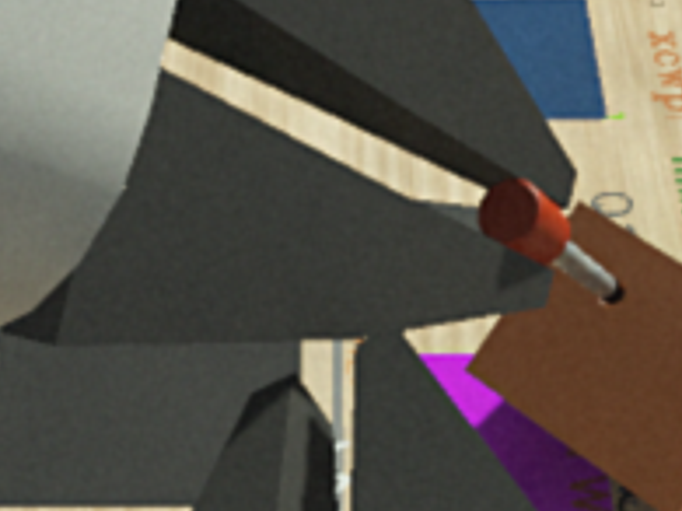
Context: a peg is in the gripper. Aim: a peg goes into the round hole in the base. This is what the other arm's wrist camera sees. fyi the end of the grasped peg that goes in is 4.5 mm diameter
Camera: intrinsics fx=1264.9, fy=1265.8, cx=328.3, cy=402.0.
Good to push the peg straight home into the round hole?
Yes. It's lined up and straight, so push it straight in.
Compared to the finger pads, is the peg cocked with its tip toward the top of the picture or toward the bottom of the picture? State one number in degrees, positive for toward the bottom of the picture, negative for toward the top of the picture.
0
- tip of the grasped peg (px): (603, 285)
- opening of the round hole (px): (611, 292)
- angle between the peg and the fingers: 14 degrees
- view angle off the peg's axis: 17 degrees
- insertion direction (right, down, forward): [0.43, 0.10, 0.90]
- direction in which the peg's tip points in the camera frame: [0.43, 0.10, 0.90]
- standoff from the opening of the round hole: 7 mm
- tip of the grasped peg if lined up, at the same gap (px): (603, 285)
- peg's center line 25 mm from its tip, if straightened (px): (569, 259)
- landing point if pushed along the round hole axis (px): (612, 292)
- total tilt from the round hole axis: 0 degrees
